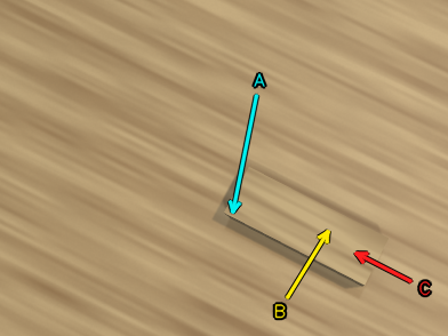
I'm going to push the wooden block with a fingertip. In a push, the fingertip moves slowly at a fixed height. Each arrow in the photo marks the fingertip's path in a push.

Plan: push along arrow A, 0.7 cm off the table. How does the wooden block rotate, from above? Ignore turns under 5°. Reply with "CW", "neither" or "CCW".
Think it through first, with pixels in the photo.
The push goes from [256, 95] to [232, 211].
In the photo, it goes mostly down.
The center of mass is at [306, 227].
The push's line passes left of the center of mass.
Pushing down, left of the center of mass, turns it counterclockwise.
Answer: CCW
